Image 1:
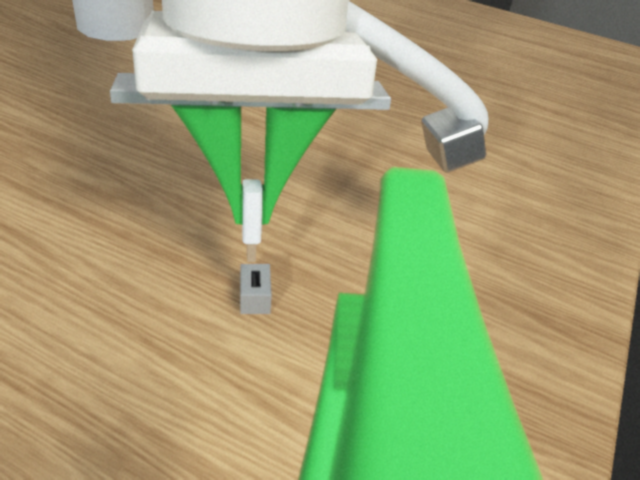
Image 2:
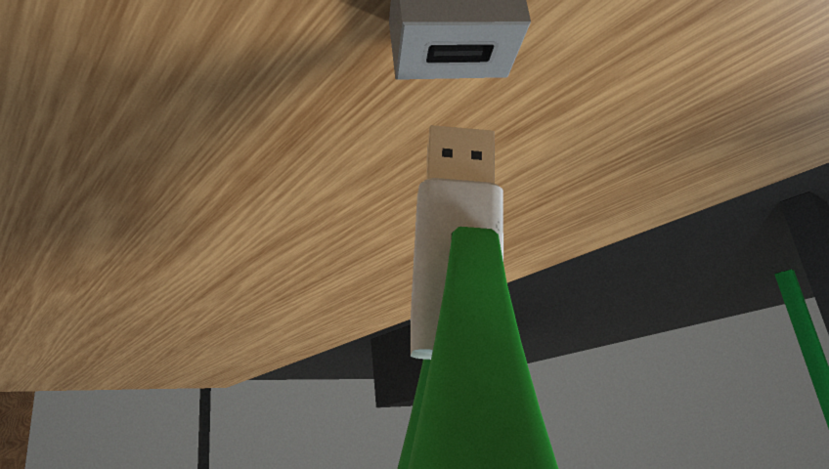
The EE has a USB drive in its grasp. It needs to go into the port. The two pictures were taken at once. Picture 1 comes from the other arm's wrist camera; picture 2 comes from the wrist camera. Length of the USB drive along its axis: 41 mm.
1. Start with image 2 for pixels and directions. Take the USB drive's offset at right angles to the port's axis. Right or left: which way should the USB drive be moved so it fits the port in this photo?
right

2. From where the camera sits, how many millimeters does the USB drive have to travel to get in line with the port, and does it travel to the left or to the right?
2.2 mm, to the right

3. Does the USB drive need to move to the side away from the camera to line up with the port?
No

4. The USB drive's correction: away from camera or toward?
Toward the camera.

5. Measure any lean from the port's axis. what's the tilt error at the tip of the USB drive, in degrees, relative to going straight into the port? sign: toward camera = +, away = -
-2°

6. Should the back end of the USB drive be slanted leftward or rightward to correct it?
It should be slanted rightward.
